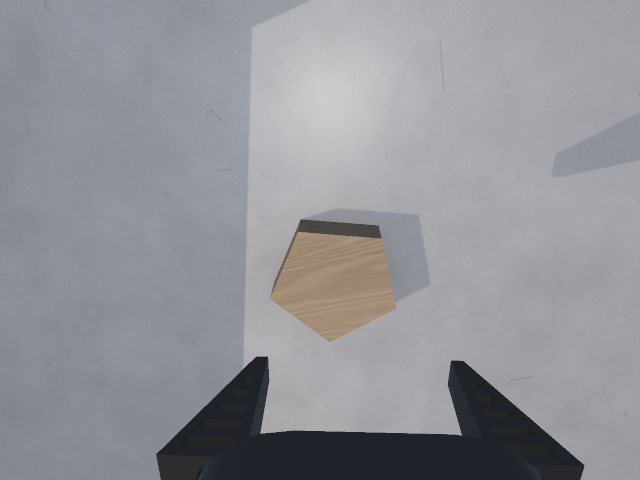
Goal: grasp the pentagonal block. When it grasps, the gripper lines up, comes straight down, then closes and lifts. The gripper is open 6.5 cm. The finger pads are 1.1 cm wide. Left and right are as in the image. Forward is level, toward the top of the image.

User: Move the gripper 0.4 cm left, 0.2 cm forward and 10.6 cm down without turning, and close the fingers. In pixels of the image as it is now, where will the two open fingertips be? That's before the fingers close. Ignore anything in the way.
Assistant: (285, 245) and (401, 247)

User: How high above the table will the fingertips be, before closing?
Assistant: 1.1 cm

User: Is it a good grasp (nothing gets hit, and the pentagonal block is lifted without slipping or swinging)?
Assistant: Yes.

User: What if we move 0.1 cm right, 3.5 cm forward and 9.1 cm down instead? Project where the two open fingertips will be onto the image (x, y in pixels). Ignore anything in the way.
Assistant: (290, 197) and (419, 198)

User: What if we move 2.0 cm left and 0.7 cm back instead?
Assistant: (215, 382) and (392, 386)
